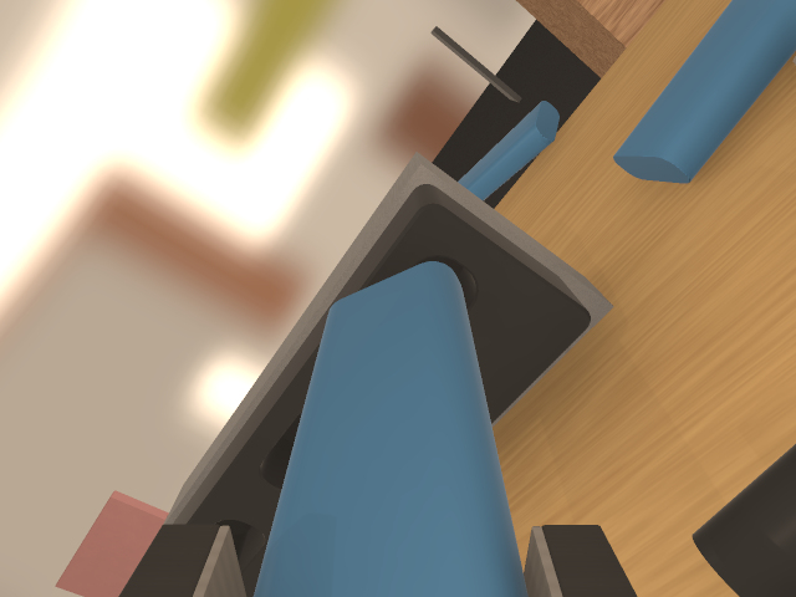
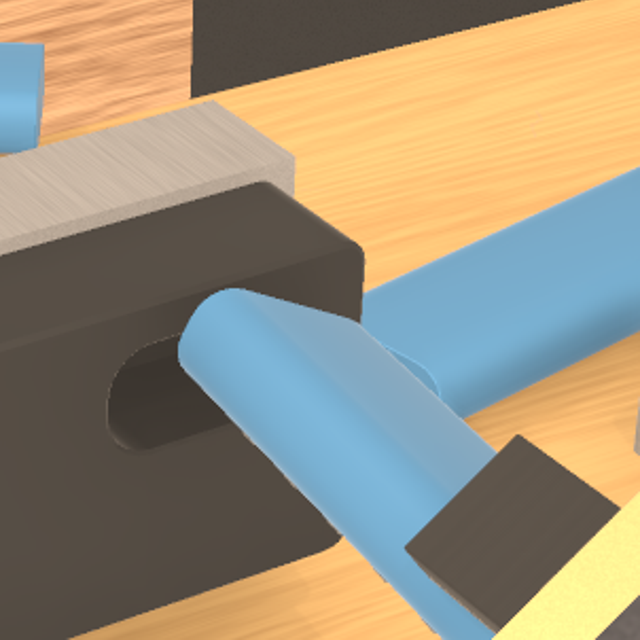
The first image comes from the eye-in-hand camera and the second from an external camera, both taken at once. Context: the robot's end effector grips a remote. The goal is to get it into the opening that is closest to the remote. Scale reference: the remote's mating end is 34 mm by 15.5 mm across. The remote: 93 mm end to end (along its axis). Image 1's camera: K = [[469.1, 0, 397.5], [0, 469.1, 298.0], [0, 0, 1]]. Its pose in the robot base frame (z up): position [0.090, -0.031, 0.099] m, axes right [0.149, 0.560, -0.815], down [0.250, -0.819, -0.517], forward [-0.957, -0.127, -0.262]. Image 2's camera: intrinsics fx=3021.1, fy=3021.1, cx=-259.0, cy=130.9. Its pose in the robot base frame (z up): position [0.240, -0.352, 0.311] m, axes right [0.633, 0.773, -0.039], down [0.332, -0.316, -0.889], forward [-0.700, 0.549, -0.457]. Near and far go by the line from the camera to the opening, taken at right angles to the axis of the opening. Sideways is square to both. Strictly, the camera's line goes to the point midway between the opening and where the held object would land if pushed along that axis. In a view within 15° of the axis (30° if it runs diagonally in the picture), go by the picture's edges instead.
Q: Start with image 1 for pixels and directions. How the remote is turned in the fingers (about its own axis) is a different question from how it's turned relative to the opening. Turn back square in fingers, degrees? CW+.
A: +27°

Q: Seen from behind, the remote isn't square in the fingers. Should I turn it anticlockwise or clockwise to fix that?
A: clockwise

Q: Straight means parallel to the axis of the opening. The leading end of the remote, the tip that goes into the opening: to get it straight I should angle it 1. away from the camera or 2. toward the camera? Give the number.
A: 1

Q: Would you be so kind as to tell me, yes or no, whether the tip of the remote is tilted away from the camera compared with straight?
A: No

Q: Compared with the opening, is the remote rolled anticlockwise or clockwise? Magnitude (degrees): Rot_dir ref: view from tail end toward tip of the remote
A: clockwise, 28°

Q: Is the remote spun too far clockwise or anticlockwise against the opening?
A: clockwise

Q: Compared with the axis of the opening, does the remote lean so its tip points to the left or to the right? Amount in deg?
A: right, 2°

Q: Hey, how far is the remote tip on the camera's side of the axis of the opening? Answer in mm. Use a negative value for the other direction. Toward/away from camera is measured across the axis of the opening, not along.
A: 9

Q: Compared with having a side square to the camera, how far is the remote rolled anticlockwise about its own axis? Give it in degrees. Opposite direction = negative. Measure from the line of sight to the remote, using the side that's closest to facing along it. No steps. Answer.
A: 29

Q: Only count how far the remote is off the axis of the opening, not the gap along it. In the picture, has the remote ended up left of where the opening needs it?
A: Yes

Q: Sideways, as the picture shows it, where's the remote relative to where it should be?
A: Too far left
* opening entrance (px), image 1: (417, 318)
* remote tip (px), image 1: (394, 306)
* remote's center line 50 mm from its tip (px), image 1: (387, 476)
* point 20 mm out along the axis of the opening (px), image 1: (421, 358)
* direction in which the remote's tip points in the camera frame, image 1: [0.01, -0.51, 0.86]
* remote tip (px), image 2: (272, 346)
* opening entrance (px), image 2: (213, 379)
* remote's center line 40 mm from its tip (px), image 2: (415, 487)
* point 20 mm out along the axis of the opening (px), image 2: (288, 440)
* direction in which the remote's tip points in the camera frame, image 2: [-0.36, -0.44, 0.82]
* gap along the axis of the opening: 10 mm
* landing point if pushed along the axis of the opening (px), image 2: (234, 317)
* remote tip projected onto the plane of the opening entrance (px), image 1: (393, 289)
